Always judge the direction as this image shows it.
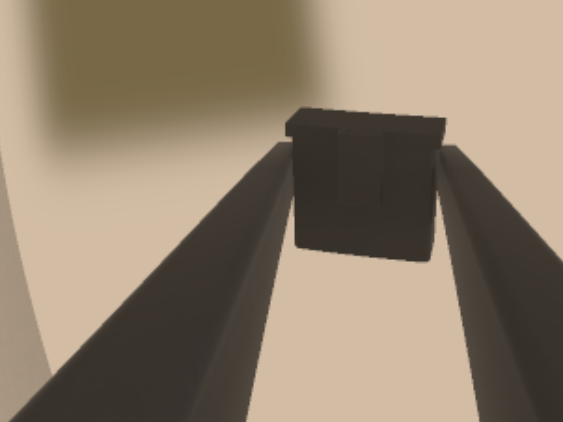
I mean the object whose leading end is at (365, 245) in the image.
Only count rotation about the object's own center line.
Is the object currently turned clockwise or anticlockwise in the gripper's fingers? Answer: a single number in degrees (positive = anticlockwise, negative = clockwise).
-11
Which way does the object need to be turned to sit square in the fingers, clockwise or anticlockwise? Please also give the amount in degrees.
11 degrees anticlockwise
